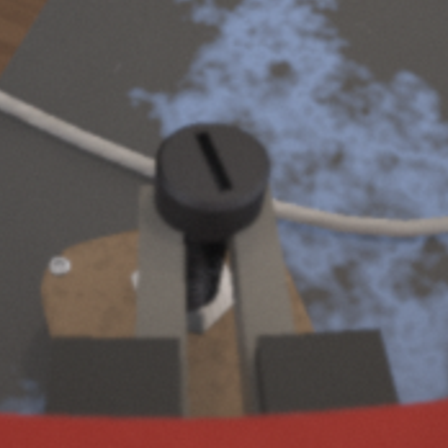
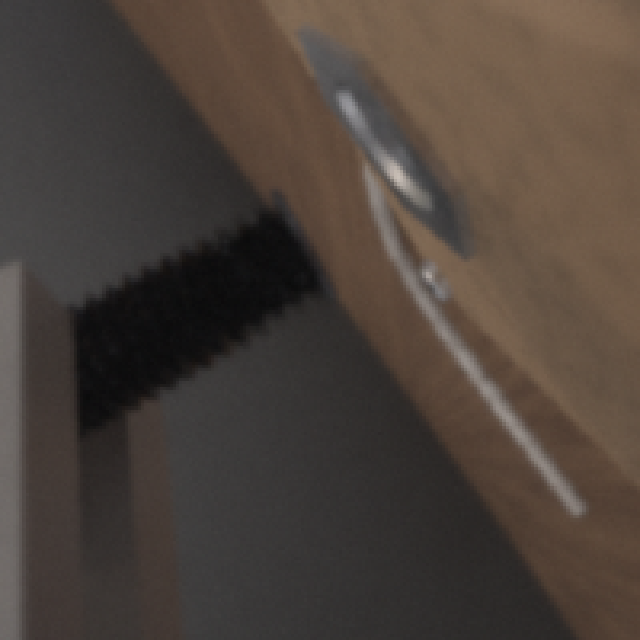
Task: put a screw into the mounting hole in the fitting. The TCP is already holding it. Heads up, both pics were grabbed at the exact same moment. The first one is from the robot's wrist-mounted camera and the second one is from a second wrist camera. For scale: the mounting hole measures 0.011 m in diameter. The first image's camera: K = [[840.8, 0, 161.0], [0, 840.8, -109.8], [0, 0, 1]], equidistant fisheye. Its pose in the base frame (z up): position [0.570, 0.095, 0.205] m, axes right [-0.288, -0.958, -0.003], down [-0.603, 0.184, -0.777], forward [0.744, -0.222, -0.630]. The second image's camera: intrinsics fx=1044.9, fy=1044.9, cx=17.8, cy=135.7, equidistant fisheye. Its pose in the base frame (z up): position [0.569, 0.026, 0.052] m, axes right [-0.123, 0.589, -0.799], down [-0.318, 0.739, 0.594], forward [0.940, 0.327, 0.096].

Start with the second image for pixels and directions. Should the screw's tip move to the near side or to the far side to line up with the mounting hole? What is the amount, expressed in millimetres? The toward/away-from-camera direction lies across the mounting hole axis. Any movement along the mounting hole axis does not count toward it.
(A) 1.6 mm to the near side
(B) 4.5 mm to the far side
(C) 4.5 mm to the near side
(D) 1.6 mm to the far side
B
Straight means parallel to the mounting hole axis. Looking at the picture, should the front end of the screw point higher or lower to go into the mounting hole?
higher
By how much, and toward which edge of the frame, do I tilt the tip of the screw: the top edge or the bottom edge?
6.5° toward the top edge
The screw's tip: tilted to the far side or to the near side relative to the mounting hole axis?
Near side
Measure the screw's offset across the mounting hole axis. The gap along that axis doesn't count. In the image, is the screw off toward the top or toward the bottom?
Bottom
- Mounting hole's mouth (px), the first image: (184, 286)
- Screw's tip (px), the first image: (195, 289)
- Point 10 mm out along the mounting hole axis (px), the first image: (185, 267)
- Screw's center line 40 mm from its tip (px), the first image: (212, 167)
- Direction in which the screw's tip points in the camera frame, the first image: [-0.04, 0.84, 0.54]
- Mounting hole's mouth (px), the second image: (382, 146)
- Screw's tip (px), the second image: (309, 241)
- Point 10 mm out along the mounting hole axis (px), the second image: (283, 221)
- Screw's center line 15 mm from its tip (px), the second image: (135, 340)
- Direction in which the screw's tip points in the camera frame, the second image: [0.85, -0.50, -0.16]
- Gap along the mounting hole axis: 9.6 mm
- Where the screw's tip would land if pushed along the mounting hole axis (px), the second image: (409, 165)
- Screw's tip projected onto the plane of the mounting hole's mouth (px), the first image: (193, 306)
